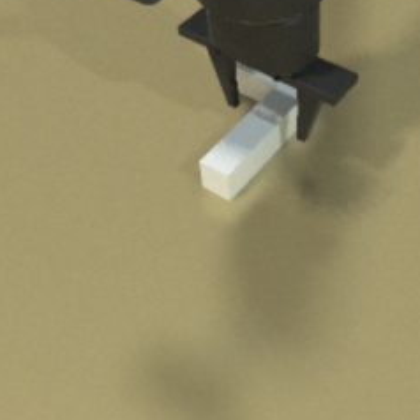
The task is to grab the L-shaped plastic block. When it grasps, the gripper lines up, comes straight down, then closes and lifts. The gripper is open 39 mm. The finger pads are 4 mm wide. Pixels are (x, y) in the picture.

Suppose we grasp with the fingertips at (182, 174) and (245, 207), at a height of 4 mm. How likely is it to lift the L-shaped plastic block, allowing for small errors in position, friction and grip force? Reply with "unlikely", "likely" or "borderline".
borderline
